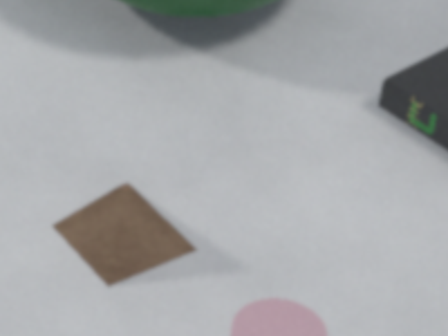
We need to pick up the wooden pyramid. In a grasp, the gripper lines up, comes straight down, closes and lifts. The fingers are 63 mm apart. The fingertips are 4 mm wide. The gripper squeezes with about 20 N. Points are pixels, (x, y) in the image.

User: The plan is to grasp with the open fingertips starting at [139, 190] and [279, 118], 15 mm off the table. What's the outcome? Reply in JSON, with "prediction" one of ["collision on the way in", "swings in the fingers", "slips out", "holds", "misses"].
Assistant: {"prediction": "collision on the way in"}
